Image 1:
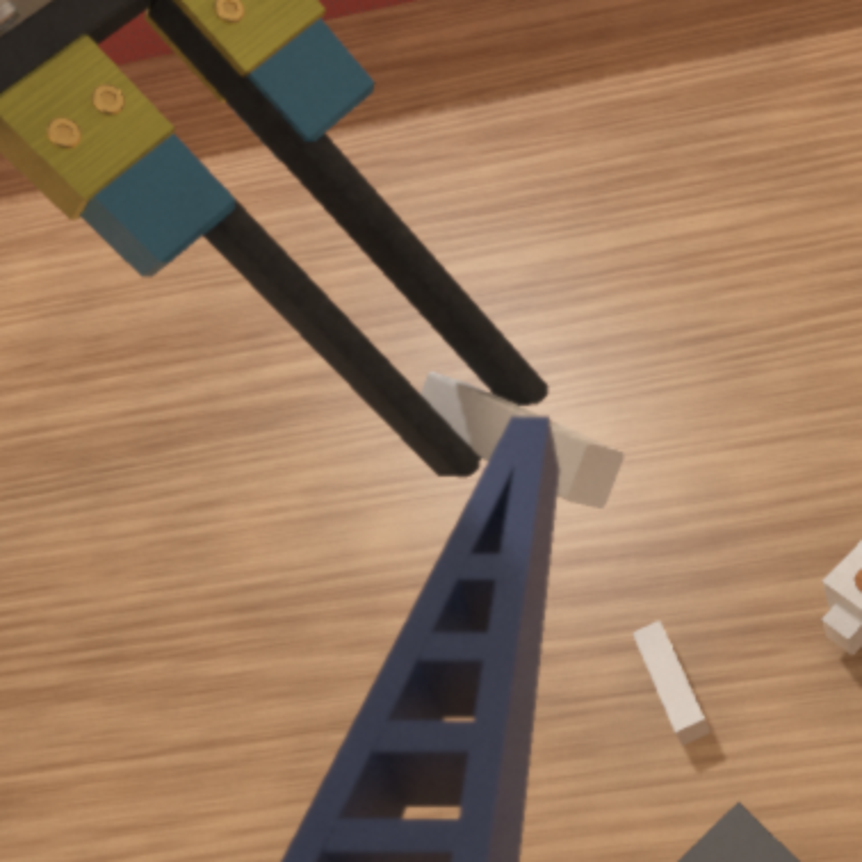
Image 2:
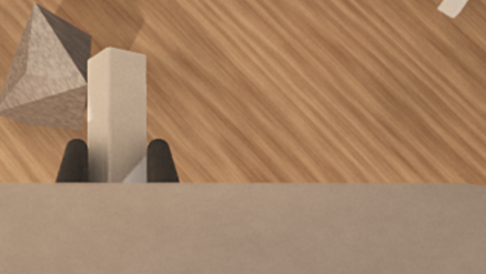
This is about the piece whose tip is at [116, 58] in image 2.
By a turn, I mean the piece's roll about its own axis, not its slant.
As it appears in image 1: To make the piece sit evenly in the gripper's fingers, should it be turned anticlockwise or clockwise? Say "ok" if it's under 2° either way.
clockwise
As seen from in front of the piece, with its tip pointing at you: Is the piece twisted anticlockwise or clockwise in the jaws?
anticlockwise
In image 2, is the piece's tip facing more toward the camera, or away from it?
away
